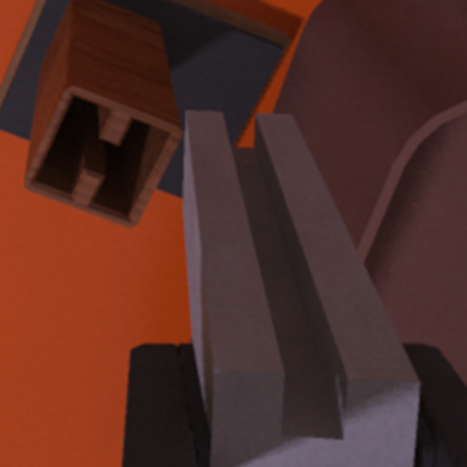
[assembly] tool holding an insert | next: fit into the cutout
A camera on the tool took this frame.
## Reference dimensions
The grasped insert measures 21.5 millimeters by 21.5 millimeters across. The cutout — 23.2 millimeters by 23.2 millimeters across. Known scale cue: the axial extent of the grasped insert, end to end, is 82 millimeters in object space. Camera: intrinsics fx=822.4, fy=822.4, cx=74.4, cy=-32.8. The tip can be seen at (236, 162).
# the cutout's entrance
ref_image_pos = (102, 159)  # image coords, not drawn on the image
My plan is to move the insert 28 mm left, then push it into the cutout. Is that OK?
Not yet. Swing the insert's tail end 3° right and 8° away from the camera, pivoting on its tip. Twist it 22° clockwise, as seen from its tail end. Then make that move, and push it straight in.
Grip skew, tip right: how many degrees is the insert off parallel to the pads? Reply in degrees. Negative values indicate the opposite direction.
5
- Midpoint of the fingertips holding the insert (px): (281, 354)
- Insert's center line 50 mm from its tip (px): (269, 297)
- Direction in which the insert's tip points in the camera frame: [0.09, -0.17, 0.98]
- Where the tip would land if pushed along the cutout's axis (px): (229, 139)
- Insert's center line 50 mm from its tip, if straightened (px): (291, 336)
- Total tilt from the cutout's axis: 9°
